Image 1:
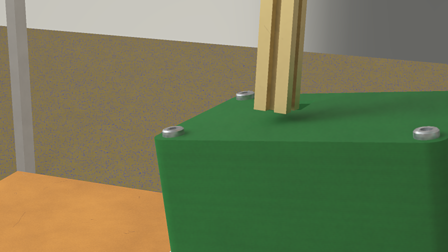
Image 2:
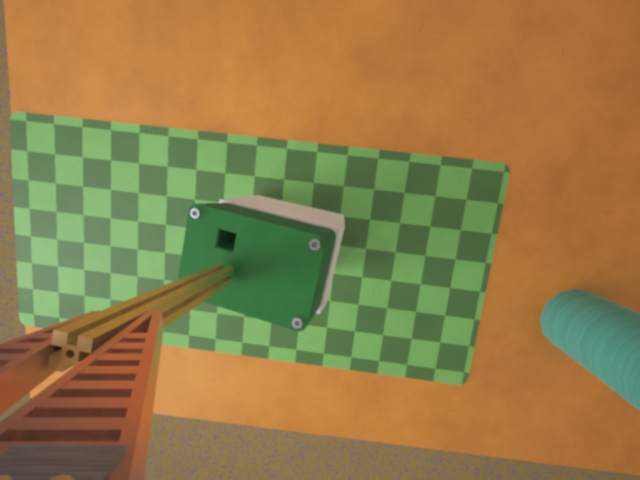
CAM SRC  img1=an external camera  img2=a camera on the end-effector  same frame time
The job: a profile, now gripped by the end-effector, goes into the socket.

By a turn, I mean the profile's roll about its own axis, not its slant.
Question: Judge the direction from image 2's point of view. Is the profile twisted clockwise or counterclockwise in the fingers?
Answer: Clockwise
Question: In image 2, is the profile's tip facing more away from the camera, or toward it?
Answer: Away
